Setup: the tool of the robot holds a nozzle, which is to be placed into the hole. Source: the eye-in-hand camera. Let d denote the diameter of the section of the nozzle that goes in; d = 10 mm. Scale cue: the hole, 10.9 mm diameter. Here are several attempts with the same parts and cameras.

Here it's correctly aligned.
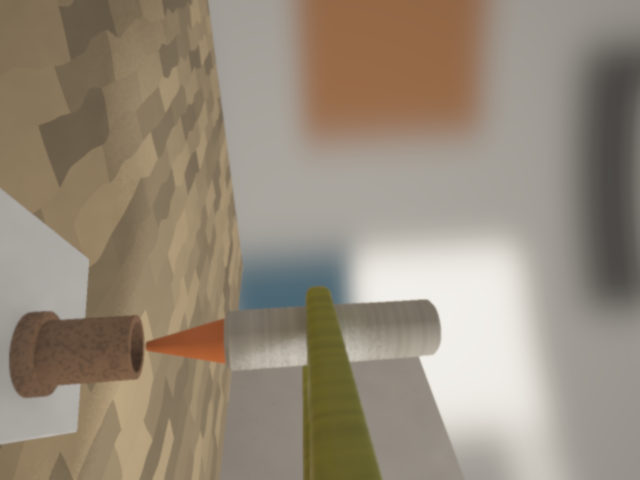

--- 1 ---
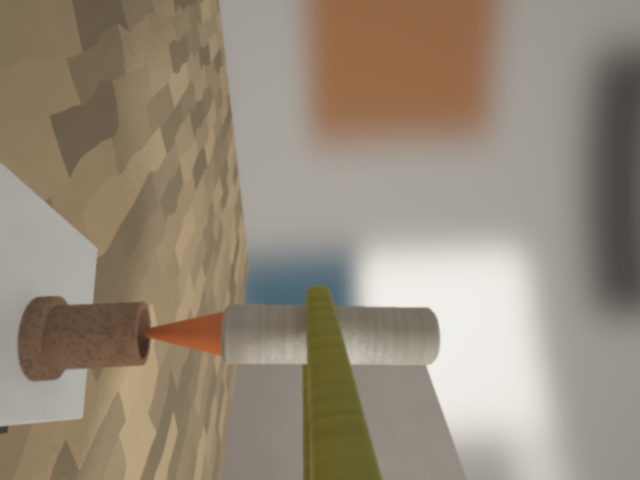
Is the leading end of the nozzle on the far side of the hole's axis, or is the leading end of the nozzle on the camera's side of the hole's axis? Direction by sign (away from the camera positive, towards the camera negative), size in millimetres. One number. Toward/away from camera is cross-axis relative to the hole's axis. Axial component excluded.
2
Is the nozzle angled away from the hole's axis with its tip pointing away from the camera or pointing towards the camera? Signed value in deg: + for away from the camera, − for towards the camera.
2
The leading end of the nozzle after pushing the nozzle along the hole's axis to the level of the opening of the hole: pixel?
(145, 332)

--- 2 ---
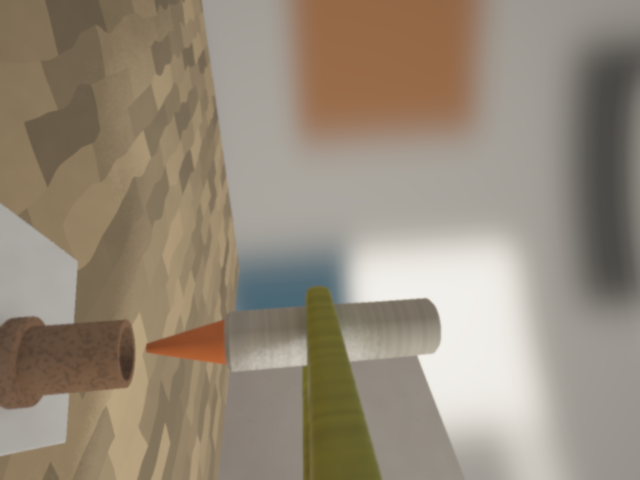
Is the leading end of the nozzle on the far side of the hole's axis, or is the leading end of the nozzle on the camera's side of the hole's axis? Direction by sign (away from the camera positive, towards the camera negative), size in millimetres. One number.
5
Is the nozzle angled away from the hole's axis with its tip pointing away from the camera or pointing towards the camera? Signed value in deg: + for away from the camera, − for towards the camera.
0
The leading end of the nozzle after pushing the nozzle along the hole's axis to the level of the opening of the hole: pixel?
(133, 349)

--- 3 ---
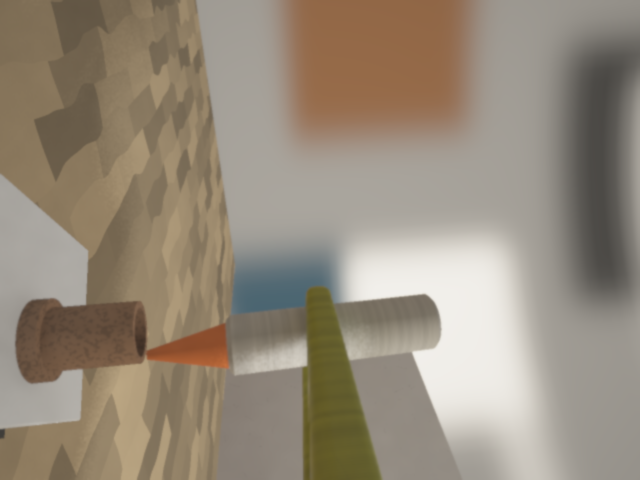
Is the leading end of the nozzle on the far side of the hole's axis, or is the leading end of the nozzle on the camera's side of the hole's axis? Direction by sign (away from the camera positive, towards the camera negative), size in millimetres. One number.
-3
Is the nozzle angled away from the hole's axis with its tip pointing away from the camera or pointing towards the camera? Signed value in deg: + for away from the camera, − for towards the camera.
-1
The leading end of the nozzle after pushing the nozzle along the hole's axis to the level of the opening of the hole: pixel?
(138, 356)

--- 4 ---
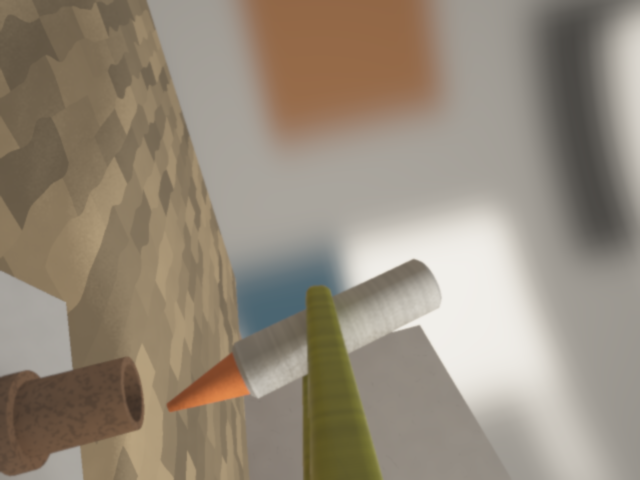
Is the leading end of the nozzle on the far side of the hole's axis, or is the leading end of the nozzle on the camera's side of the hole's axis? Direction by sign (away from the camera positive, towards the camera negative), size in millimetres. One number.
13
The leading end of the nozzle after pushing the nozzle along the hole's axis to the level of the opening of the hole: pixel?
(154, 411)

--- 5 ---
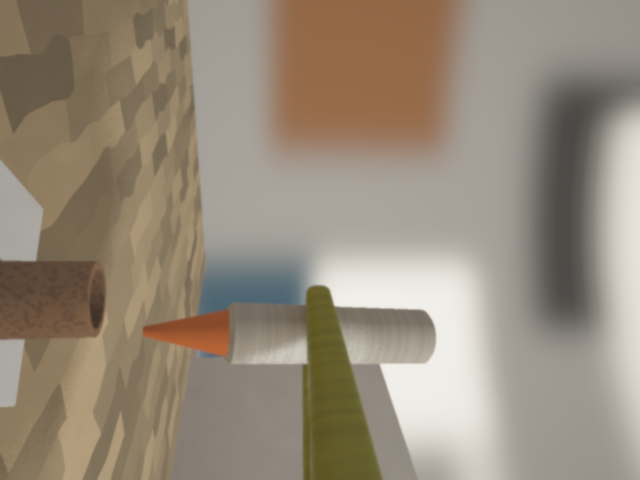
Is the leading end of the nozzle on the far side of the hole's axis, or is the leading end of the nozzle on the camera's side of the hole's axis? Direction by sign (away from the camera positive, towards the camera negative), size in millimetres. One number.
12
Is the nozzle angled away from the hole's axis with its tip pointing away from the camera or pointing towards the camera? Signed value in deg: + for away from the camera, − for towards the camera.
-5
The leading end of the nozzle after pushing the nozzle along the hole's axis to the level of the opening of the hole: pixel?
(109, 332)
